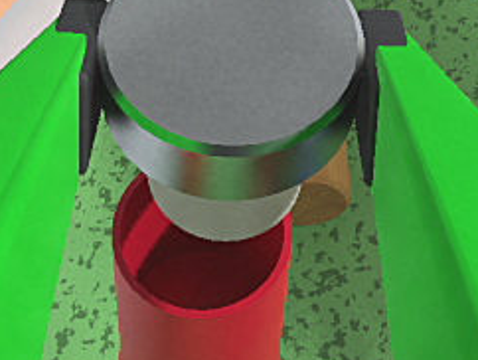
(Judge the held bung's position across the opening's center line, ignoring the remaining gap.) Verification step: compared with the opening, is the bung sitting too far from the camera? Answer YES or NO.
YES
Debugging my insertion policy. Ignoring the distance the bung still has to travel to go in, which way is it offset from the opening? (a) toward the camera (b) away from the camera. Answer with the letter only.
b
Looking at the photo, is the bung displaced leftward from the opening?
No
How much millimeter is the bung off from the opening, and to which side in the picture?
3.3 mm to the right
